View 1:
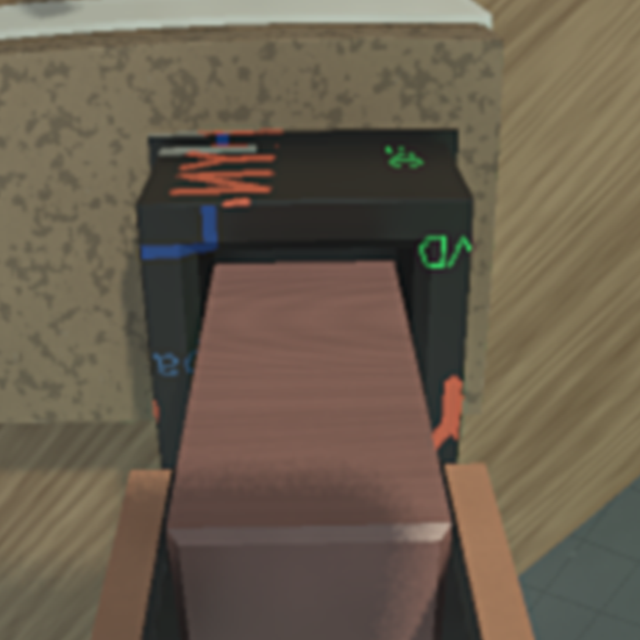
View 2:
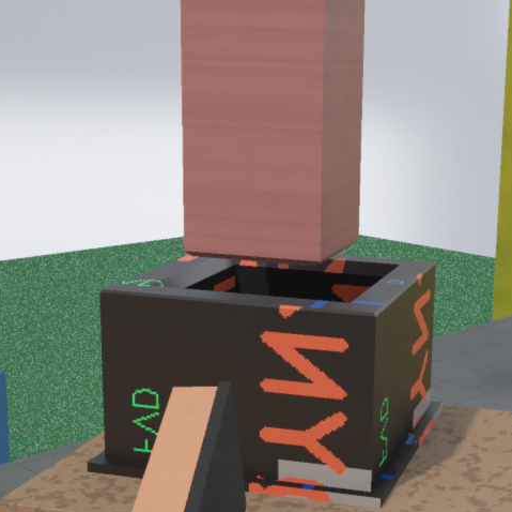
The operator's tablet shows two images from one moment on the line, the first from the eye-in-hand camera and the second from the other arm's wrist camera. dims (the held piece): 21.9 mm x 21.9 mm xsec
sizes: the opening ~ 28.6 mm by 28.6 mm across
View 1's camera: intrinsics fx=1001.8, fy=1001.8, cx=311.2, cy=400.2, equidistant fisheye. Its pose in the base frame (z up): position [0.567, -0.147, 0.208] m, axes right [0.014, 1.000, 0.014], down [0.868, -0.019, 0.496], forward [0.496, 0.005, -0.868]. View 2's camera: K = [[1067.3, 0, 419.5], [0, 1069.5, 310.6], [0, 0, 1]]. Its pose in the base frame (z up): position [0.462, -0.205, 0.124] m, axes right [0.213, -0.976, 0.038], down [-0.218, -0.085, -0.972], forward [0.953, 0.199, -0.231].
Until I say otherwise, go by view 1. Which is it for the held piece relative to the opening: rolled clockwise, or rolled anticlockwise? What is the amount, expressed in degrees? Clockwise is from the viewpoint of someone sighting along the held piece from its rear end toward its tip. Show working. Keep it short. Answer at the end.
Across its tip, its midline runs from [227, 340] to [383, 338]
Matched to the opening, that would run from [227, 340] to [383, 338]
So it's rolled about 0°
So: 0°
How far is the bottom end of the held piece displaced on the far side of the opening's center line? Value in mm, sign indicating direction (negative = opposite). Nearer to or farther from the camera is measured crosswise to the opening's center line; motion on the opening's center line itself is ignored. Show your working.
View 1: tip at [305, 339], opening at [307, 353]
View 2: tip at [275, 250], opening at [283, 274]
Let g be the gap along the axis, d the offset away from view 1's camera, and s the offset to the right in view 1
s ≈ -0.2 mm
In view 1 it looks -1.8 mm out along the axis: 0.45 g + 0.89 d = -1.8
In view 2 it looks 3.8 mm out along the axis: 0.98 g + 0.19 d + 0.07 s = 3.8
Solving: g = 4.7 mm, d = -4.4 mm
So: -4.4
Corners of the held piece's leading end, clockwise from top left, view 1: [223, 269], [384, 266], [381, 405], [231, 408]
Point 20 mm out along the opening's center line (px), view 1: [309, 430]
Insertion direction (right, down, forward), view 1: [-0.01, -0.50, 0.87]
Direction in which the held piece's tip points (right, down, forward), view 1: [-0.01, -0.50, 0.87]
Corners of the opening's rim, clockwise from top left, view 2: [165, 284], [234, 253], [386, 265], [341, 299]
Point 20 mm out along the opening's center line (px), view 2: [284, 153]
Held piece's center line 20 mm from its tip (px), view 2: [276, 125]
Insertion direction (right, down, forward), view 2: [-0.04, 0.97, 0.23]
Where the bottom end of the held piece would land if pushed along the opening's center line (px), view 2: [275, 279]
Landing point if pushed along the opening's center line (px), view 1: [305, 323]
